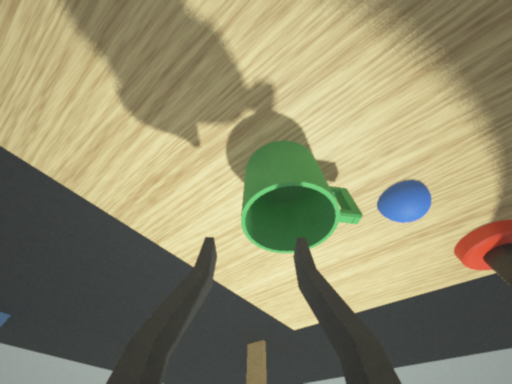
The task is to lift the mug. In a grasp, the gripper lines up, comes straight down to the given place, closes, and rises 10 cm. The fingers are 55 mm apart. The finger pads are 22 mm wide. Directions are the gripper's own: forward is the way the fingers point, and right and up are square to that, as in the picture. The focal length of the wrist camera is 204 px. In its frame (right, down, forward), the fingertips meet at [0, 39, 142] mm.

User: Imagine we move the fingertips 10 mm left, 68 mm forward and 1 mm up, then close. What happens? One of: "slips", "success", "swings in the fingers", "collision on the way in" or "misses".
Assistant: success
